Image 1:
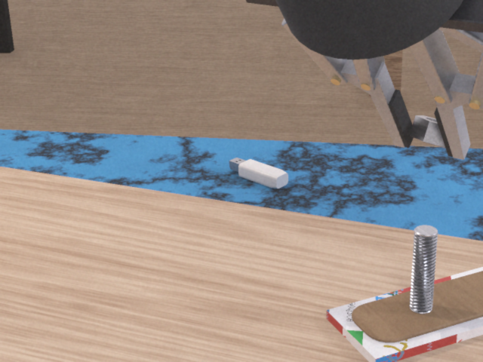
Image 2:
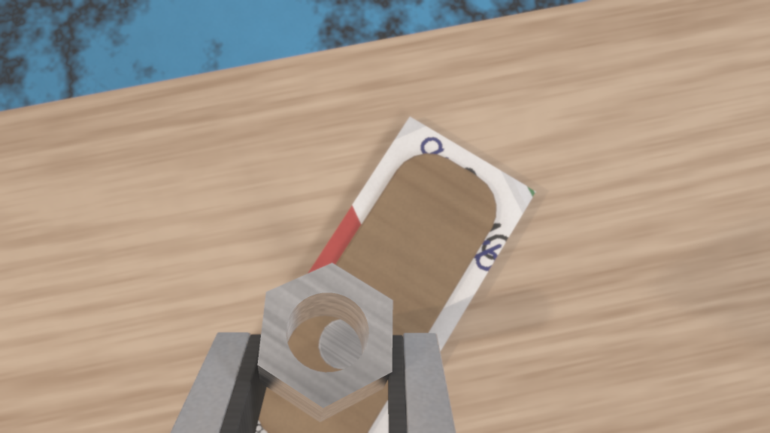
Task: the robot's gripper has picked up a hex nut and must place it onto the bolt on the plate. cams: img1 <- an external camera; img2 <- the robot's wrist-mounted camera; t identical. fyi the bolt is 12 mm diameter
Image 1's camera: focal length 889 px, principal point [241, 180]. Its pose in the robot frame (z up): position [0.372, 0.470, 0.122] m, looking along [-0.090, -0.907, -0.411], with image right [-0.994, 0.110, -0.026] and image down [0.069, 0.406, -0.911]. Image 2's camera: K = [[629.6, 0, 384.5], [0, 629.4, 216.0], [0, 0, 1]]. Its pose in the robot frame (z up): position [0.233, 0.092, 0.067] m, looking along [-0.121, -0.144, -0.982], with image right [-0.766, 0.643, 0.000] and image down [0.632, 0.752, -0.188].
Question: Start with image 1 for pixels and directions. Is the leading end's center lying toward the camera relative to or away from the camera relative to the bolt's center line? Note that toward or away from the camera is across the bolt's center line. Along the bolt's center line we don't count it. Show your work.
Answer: Leading end at [431, 141], bolt at [426, 230]
Gap along the axis ≈ 47.7 mm
Pushed straight on, it lands at [425, 230]
Its miss has a component of 0.6 px toward the camera
Scale that way ≈ 0.91 px/mm
Offset = 0.6 / 0.91 = 0.7 mm
So: Toward
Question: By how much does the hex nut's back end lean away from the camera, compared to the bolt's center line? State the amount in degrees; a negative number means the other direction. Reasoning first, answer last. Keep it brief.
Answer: Leading end at [431, 141]
10 mm back along its center line: [438, 121]
If it were straight, that would be at [432, 122]
The difference has a component of 1.8 px away from the camera
At about 0.74 px/mm, that's 1.8 / 0.74 = 2.4 mm
Its back end leans asin(2.4 / 10) = 14° that way, so its leading end points toward the camera
So: 14
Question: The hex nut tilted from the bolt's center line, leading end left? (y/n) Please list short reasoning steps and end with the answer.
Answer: Leading end at [431, 141]
10 mm back along its center line: [438, 121]
If it were straight, that would be at [432, 122]
The difference has a component of 5.1 px right
At about 2.16 px/mm, that's 5.1 / 2.16 = 2.4 mm
Its back end leans asin(2.4 / 10) = 14° that way, so its leading end points left
So: Yes
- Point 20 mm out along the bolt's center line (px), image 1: [428, 193]
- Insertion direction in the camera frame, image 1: [0.03, 0.91, 0.41]
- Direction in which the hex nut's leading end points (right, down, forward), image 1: [-0.26, 0.94, 0.22]
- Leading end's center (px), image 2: [324, 351]
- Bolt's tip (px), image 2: [343, 344]
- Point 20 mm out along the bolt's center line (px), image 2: [337, 345]
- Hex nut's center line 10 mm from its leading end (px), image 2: [327, 331]
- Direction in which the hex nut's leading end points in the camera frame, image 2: [-0.13, 0.48, 0.87]
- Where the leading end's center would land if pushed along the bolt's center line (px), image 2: [343, 347]
